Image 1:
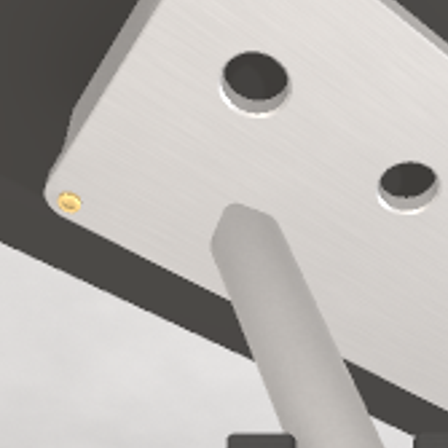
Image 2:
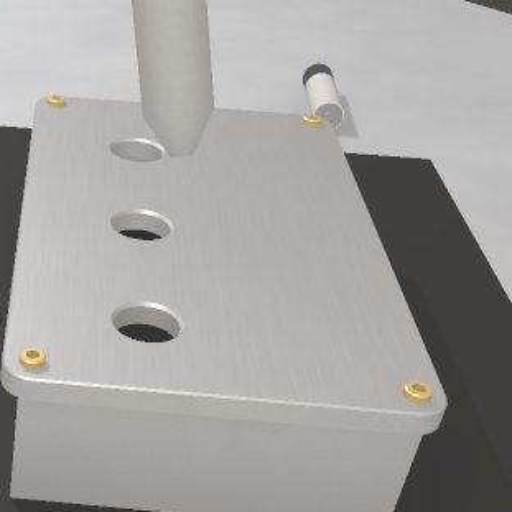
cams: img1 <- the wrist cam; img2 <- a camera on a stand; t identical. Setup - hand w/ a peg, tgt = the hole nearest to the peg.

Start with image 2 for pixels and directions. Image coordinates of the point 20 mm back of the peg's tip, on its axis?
(171, 32)

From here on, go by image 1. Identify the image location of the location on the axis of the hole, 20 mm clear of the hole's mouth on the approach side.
(249, 154)

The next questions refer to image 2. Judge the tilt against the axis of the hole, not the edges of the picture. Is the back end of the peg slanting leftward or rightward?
It slants leftward.

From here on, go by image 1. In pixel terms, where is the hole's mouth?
(255, 85)

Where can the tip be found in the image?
(234, 213)

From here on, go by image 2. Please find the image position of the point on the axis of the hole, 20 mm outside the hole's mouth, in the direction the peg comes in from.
(162, 229)

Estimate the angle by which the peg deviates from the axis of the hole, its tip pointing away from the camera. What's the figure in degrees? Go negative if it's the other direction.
-14

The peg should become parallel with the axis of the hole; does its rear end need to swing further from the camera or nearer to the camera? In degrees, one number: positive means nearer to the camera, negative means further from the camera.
14

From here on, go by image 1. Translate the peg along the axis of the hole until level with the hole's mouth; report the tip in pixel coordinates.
(245, 85)

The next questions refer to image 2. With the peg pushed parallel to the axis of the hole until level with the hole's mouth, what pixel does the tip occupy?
(152, 326)

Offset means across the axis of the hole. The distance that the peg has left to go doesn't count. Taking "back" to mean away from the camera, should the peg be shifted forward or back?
back

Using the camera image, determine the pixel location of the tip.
(182, 154)

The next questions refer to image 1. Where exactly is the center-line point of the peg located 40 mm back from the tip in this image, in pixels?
(311, 391)

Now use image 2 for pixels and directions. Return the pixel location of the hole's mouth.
(147, 321)

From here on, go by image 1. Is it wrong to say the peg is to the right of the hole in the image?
Yes

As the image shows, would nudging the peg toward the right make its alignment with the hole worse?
No
